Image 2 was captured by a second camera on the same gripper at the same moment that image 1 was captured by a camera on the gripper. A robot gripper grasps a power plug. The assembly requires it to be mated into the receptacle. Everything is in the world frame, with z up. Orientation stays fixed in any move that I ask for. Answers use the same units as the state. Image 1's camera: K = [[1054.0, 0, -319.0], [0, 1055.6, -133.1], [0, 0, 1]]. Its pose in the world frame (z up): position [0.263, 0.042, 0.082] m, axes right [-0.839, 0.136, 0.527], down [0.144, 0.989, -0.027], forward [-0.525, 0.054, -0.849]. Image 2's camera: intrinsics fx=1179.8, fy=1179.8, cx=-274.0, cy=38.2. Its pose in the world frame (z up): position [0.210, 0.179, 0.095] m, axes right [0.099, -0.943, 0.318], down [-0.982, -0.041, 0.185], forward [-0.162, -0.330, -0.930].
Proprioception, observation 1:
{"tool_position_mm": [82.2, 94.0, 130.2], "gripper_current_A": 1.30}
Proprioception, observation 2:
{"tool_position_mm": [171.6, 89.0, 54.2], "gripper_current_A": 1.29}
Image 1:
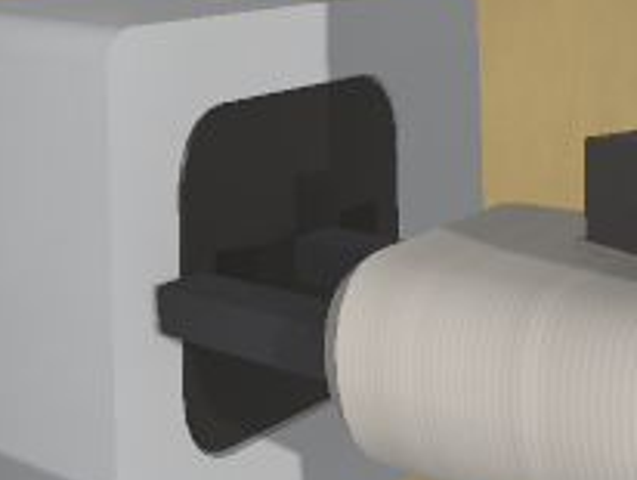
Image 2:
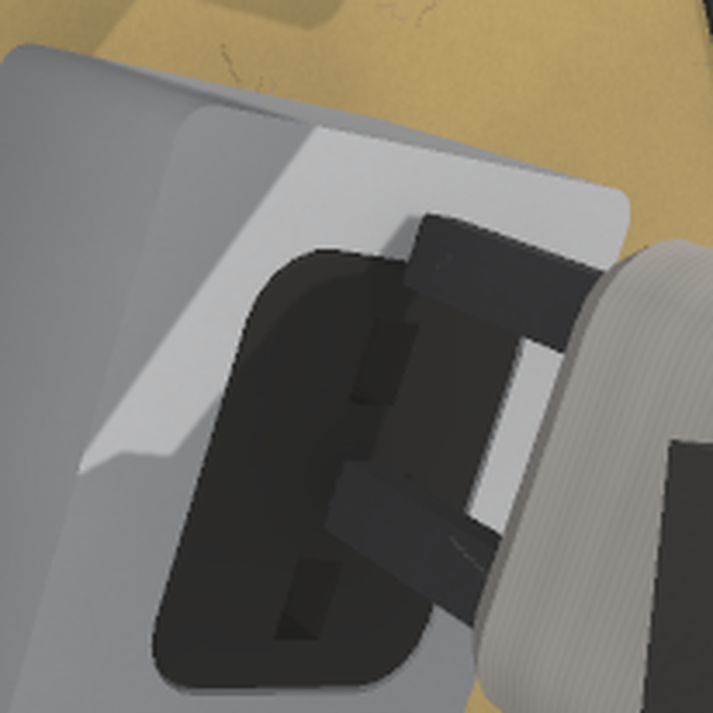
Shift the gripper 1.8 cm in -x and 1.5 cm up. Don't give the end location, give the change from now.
[-18.0, 0.0, 15.0]

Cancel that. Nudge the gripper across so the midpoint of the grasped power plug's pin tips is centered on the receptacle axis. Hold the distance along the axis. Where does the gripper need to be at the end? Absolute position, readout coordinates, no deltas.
[161.3, 90.4, 54.2]
